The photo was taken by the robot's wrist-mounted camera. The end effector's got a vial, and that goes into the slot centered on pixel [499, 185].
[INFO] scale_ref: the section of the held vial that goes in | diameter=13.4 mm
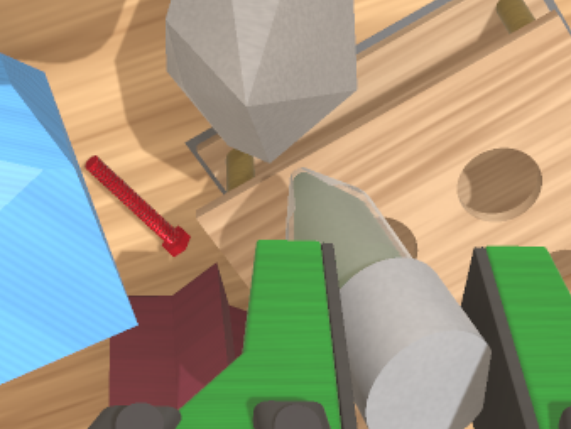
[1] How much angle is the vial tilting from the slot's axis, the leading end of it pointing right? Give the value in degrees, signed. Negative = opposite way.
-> -15
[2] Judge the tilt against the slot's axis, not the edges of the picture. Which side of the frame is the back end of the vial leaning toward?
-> Right
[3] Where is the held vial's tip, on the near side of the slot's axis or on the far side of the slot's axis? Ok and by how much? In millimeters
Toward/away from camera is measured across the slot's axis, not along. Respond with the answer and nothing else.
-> 19 mm to the near side
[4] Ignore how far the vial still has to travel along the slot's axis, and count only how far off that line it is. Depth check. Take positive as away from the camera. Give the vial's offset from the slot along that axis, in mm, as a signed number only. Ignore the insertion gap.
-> -19
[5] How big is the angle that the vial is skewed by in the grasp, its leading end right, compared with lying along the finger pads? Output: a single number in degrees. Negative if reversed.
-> -15
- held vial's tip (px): (300, 177)
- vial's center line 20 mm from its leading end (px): (354, 264)
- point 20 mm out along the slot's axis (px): (537, 270)
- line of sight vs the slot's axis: 38 deg
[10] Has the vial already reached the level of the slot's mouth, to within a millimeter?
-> no
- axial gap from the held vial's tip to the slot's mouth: 10 mm
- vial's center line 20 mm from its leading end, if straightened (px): (313, 270)
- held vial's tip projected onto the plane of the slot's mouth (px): (294, 139)
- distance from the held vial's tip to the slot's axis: 35 mm
